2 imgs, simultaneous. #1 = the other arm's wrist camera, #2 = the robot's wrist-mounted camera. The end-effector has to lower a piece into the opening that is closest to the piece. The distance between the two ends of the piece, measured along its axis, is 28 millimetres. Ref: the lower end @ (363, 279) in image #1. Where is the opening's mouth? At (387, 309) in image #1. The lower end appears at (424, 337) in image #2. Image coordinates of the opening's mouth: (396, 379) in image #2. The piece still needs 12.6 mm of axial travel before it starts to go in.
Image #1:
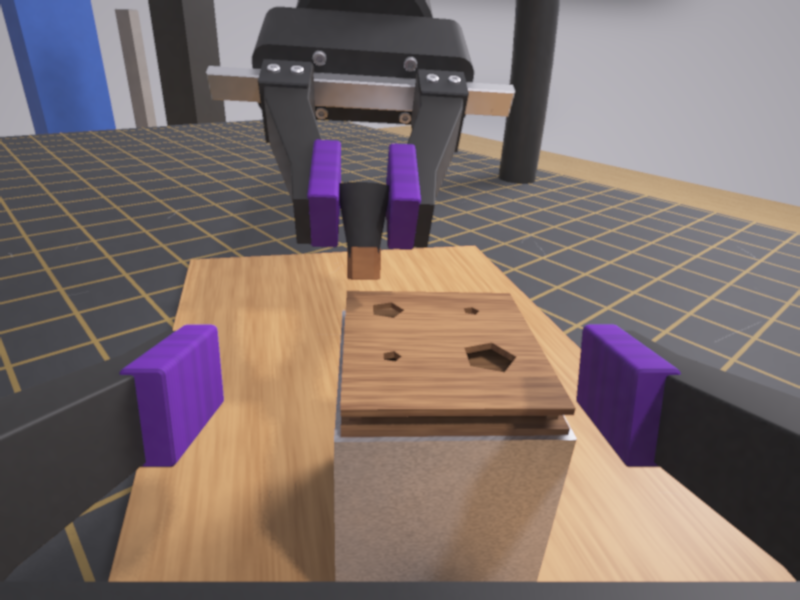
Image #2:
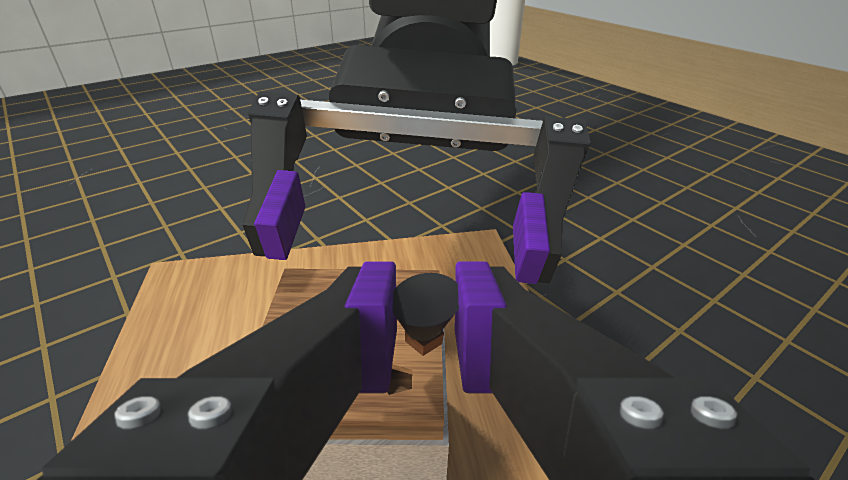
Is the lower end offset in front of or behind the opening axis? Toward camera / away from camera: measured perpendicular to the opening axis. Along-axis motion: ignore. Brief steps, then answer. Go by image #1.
Image #1: lower end at (363, 279), opening at (387, 309)
Image #2: lower end at (424, 337), opening at (396, 379)
Let g be the gap along the axis, d the offset away from image #1's camera, and s the offset to the right in image #1
s ≈ -7.6 mm
In image #1 it looks 8.8 mm out along the axis: 0.88 g + 0.48 d + 0.01 s = 8.8
In image #2 it looks 10.5 mm out along the axis: 0.61 g - 0.79 d + 0.1 s = 10.5
Solving: g = 12.6 mm, d = -4.5 mm
Answer: In front

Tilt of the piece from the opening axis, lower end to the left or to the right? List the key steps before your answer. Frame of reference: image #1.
Lower end at (363, 279)
20 mm back along its center line: (363, 212)
If it were straight, that would be at (365, 215)
The difference has a component of 2.1 px to the left
At about 3.45 px/mm, that's 2.1 / 3.45 = 0.6 mm
Its tail end leans asin(0.6 / 20) = 2° that way, so its lower end points to the right
Answer: Right

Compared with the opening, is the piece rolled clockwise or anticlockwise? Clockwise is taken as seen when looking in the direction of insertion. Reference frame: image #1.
Anticlockwise

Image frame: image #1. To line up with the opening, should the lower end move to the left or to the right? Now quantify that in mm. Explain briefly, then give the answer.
Lower end at (363, 279), opening at (387, 309)
Gap along the axis ≈ 12.6 mm
Pushed straight in, it lands at (362, 316)
Its miss has a component of 24.1 px to the left
Scale that way ≈ 3.16 px/mm
Offset = 24.1 / 3.16 = 7.6 mm
Answer: Right, 7.6 mm

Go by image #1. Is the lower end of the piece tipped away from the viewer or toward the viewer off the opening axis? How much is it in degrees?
Toward, 24 degrees

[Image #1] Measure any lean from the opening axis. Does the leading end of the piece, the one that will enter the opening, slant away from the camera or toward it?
toward
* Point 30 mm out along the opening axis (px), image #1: (391, 220)
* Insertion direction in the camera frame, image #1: [-0.05, 0.89, 0.46]
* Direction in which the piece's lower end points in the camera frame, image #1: [-0.01, 1.00, 0.06]
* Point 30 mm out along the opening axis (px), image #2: (393, 302)
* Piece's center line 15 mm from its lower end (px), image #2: (425, 318)
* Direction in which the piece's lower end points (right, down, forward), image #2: [-0.02, 0.50, 0.87]
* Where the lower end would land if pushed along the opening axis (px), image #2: (423, 367)
